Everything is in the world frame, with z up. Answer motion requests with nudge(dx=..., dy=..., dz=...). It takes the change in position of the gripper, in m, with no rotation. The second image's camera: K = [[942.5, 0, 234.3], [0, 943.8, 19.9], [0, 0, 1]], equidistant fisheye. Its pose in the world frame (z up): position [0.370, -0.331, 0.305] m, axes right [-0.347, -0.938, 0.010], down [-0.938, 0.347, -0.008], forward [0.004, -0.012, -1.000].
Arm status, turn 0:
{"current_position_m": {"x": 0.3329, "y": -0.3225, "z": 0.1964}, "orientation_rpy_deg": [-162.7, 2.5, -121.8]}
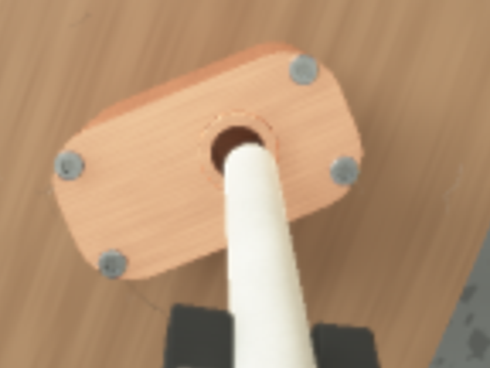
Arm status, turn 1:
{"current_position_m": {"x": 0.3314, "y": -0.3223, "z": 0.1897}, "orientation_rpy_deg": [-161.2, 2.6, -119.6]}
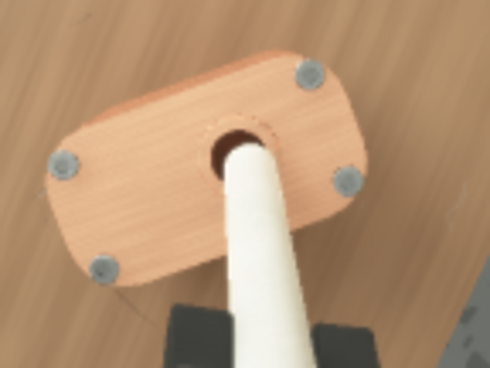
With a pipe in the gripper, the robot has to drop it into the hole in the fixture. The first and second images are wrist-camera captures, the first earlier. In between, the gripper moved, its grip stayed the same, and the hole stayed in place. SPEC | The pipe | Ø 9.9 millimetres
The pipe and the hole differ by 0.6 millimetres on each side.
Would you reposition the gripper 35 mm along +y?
nudge(dx=0.0000, dy=0.0350, dz=0.0000)
